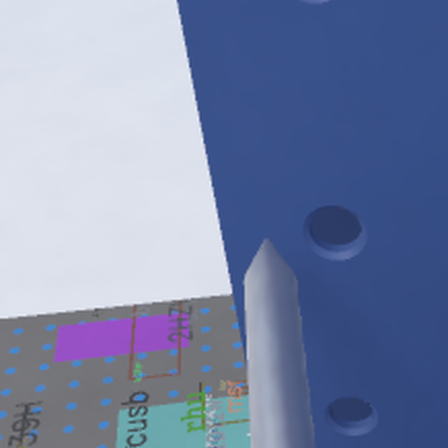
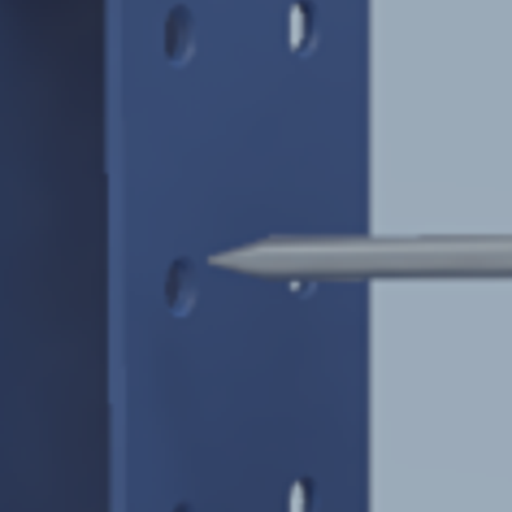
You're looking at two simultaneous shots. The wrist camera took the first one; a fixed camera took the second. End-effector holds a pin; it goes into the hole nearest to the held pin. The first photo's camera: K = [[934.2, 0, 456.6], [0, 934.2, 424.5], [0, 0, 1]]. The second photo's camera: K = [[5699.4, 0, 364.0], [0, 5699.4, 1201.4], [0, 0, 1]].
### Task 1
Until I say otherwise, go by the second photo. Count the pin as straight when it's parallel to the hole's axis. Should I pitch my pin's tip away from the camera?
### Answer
Yes.

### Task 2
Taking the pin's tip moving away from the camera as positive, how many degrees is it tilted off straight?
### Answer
-10.3°

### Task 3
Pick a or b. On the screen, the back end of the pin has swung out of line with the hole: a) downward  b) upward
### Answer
b

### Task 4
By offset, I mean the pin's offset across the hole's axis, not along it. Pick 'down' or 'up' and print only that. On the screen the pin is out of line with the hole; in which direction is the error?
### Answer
up

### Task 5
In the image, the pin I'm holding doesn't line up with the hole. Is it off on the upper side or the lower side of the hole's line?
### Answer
upper

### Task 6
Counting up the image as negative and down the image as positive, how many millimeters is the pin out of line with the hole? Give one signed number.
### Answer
-3 mm

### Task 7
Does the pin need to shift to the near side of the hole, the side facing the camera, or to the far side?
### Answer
far
